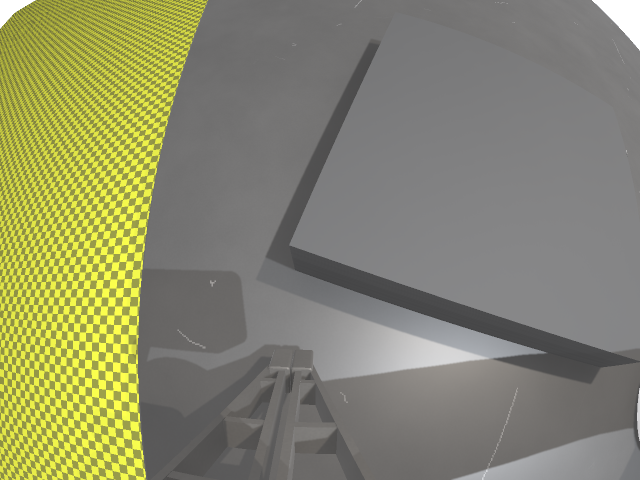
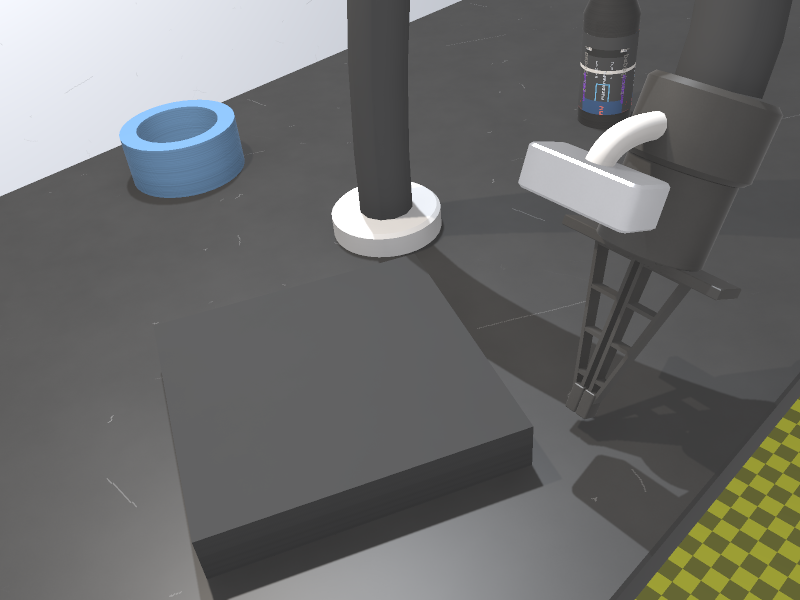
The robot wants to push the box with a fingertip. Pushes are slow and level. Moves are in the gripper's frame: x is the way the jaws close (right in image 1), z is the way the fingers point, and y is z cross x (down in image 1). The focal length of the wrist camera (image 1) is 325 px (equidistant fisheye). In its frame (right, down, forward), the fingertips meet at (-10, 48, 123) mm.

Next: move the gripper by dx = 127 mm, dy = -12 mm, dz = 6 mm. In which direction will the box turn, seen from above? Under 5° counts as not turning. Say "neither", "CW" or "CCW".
CCW
